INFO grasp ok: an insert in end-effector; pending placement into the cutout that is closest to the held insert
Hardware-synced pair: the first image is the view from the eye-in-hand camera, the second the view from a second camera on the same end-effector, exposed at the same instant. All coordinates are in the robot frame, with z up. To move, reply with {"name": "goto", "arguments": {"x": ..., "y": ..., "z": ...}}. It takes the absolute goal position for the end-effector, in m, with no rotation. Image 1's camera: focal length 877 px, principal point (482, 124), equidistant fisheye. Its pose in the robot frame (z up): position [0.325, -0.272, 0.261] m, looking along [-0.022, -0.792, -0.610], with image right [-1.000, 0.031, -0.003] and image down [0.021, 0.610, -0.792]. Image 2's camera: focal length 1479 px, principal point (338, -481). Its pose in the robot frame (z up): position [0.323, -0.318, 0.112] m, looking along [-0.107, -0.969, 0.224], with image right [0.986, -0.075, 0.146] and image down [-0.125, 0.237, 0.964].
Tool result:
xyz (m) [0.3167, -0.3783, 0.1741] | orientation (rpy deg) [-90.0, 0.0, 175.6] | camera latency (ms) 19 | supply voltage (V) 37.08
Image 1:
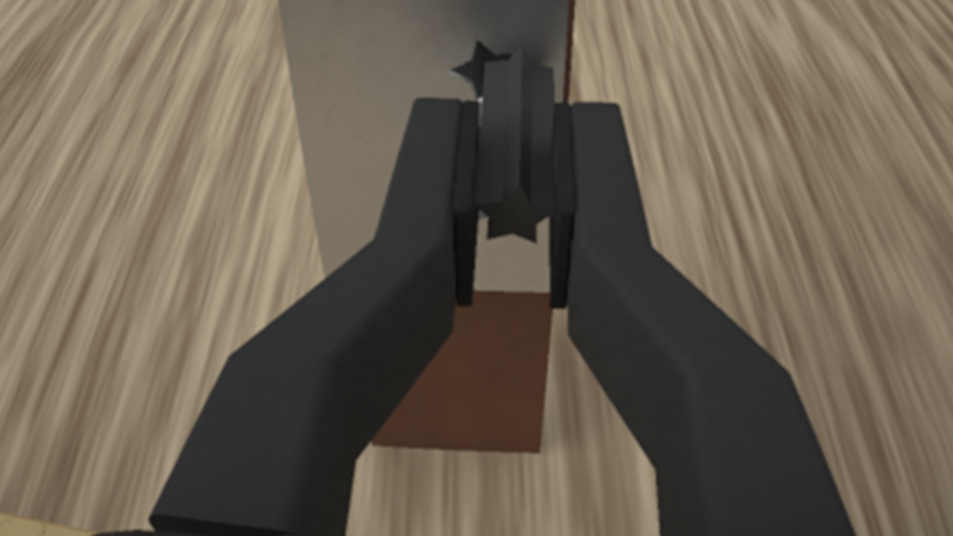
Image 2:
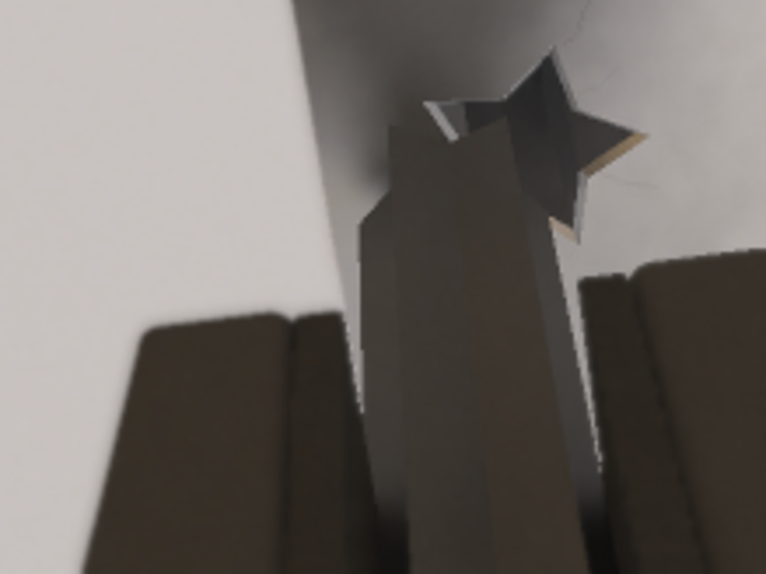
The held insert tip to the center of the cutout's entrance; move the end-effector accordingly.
{"name": "goto", "arguments": {"x": 0.3218, "y": -0.3804, "z": 0.1732}}

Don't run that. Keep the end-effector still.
{"name": "goto", "arguments": {"x": 0.3167, "y": -0.3783, "z": 0.1741}}
